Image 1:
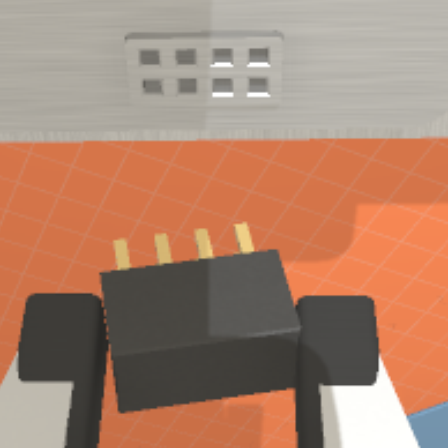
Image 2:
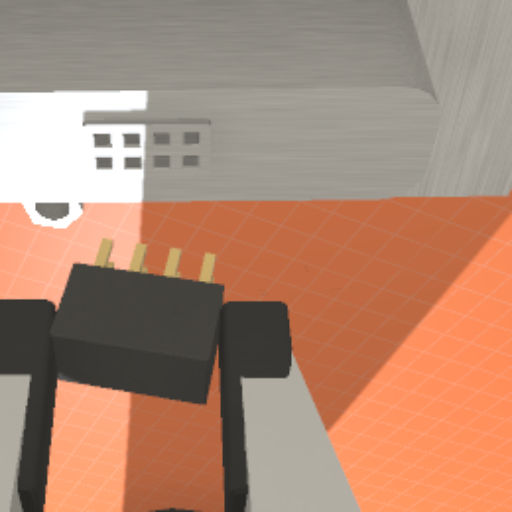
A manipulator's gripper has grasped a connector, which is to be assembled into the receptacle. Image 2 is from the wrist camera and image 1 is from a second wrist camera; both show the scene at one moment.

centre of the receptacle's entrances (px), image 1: [204, 72]
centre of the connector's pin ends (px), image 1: [181, 250]
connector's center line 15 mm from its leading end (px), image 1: [200, 339]
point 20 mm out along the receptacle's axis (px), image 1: [201, 168]
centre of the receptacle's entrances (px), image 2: [147, 151]
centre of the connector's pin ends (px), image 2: [158, 261]
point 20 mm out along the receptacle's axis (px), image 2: [144, 233]
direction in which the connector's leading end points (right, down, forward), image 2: [0.22, -0.77, 0.59]
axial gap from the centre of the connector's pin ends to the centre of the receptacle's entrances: 30.2 mm
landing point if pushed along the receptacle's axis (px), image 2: [160, 130]
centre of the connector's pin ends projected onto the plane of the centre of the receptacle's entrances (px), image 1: [188, 98]
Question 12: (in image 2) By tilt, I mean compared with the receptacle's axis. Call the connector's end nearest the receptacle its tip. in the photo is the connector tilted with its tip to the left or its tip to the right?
right
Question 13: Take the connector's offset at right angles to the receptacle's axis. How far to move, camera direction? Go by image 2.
4.6 mm away from the camera.
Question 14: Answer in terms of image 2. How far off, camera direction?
4.6 mm too close to the camera.
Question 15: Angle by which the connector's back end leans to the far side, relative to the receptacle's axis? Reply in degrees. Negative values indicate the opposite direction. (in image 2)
2
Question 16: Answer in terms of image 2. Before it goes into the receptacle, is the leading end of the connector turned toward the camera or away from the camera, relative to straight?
toward
